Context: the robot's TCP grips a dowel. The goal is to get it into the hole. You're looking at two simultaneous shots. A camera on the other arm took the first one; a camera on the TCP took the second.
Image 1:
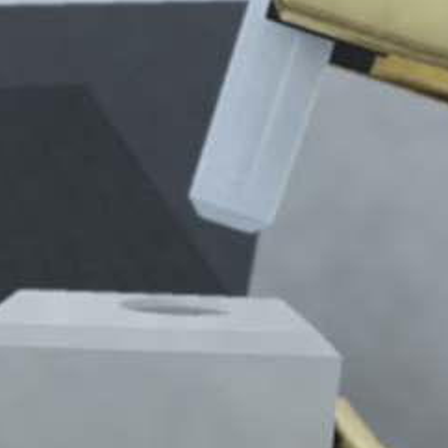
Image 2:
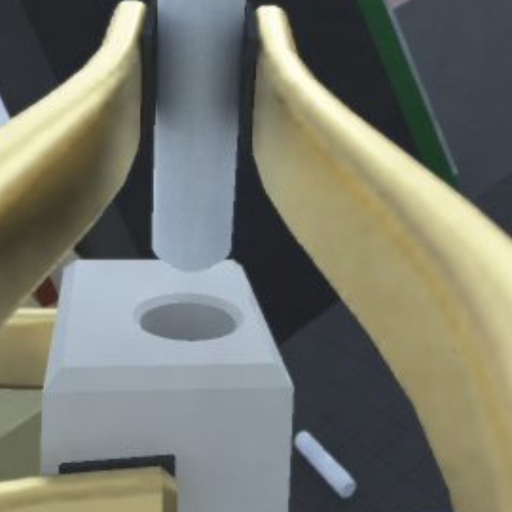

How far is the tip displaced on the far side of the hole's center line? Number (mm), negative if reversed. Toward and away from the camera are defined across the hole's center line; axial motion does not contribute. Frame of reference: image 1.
-0.1
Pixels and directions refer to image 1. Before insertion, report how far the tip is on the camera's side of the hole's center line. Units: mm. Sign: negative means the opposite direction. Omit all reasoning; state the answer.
0.1
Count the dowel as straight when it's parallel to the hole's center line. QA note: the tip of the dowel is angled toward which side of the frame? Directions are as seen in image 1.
Left
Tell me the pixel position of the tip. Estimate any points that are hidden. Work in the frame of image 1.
(225, 223)
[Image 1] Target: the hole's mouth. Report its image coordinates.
(180, 306)
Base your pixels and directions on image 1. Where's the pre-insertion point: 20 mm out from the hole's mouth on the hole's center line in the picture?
(187, 155)
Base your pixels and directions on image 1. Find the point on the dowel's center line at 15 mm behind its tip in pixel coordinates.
(263, 109)
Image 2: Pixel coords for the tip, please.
(191, 256)
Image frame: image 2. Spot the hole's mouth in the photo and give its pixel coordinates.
(188, 315)
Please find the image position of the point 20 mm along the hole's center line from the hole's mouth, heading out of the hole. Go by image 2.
(193, 189)
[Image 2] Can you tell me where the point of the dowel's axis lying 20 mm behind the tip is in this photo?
(196, 135)
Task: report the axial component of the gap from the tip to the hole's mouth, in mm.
11.4
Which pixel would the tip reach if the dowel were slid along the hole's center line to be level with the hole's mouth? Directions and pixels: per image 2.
(188, 331)
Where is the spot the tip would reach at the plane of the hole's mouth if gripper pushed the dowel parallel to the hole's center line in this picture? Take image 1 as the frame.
(220, 307)
